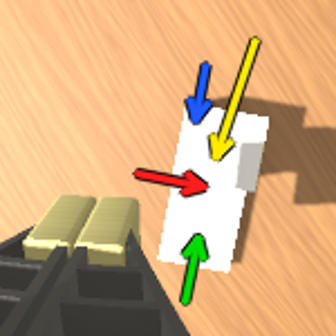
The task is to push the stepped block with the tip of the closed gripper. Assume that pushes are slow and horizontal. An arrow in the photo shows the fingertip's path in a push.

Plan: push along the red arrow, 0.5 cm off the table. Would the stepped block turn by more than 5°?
Yes.

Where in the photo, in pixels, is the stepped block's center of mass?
(213, 168)

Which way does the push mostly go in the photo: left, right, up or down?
right
